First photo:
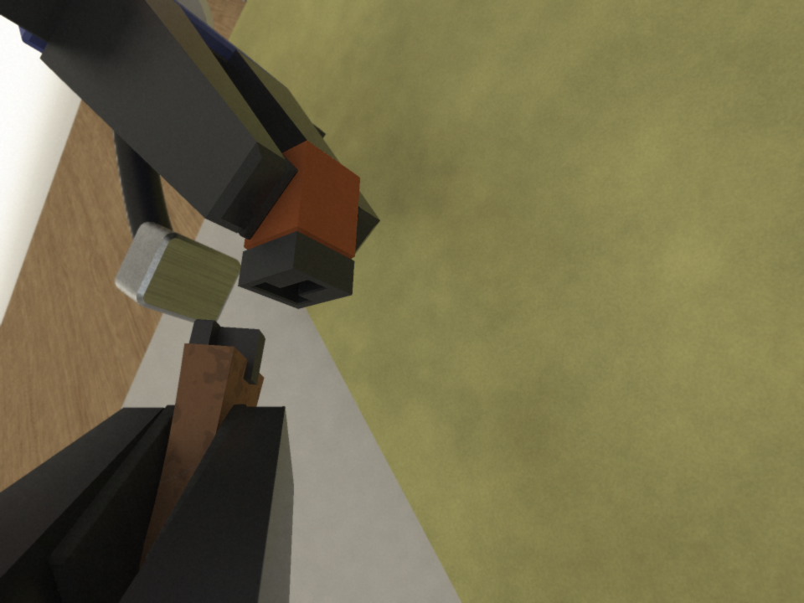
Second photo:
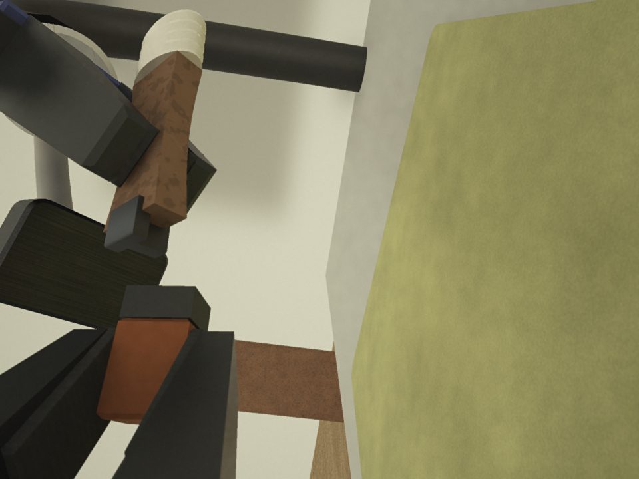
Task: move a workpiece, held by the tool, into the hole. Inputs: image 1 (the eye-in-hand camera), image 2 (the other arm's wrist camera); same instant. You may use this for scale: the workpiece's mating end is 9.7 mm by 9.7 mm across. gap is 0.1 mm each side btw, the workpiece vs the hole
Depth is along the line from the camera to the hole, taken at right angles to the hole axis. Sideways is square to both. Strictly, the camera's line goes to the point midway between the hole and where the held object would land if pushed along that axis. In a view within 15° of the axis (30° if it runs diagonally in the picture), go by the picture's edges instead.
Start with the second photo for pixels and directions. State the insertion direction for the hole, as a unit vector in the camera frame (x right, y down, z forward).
[-0.02, 0.89, -0.46]
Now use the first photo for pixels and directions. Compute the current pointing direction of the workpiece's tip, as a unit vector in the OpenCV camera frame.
[0.08, -0.92, 0.39]
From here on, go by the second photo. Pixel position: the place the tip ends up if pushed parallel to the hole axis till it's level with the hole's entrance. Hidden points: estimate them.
[132, 281]
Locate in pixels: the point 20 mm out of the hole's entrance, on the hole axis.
[187, 214]
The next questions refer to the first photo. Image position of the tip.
[234, 330]
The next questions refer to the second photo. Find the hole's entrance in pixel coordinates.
[171, 297]
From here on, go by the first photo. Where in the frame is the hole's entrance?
[295, 290]
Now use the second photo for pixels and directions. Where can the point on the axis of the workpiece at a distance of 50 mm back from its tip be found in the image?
[168, 69]
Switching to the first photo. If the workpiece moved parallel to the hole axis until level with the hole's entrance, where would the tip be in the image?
[240, 291]
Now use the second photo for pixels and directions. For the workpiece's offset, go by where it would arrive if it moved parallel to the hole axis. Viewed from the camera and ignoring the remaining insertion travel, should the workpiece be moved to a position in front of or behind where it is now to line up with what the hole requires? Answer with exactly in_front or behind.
behind
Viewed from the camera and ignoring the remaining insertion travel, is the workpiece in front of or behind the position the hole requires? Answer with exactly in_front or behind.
in_front
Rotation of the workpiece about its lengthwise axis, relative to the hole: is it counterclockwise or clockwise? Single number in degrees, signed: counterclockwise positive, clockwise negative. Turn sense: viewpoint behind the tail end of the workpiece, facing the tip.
-36
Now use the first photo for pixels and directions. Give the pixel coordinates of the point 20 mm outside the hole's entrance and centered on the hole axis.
[282, 411]
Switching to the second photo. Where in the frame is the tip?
[140, 248]
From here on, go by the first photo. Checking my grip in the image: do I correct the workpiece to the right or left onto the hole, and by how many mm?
Right, 9 mm
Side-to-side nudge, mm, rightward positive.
9 mm
